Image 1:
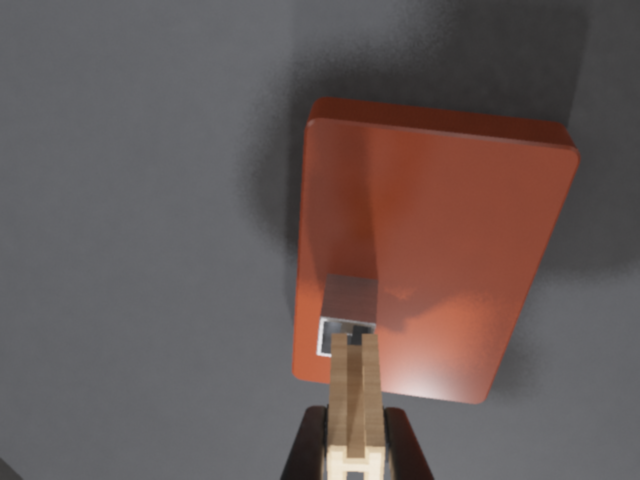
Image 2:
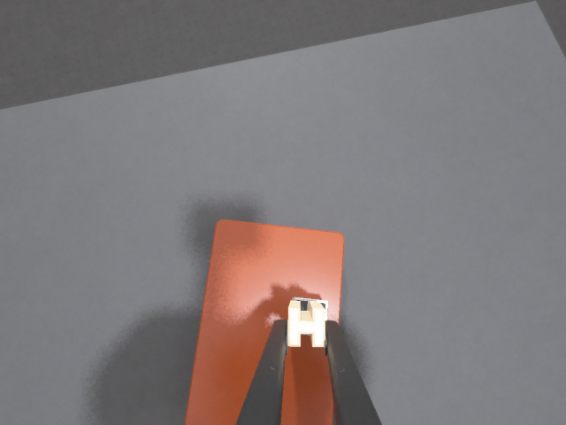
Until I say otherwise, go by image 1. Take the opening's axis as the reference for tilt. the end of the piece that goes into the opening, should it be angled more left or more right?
right
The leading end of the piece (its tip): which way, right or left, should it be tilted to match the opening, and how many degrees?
Right, 4°
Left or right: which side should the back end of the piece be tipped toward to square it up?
Left
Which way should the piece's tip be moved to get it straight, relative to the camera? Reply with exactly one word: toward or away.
toward
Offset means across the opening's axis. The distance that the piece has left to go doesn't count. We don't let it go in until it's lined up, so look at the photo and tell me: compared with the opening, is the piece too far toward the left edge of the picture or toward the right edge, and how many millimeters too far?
Toward the right edge, 3.2 mm
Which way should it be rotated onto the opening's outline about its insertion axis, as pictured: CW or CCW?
CW
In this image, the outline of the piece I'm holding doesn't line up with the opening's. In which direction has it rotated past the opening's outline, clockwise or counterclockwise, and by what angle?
Counterclockwise, 5°.
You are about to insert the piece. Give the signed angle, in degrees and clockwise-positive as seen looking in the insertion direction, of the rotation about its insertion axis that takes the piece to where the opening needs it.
+5°
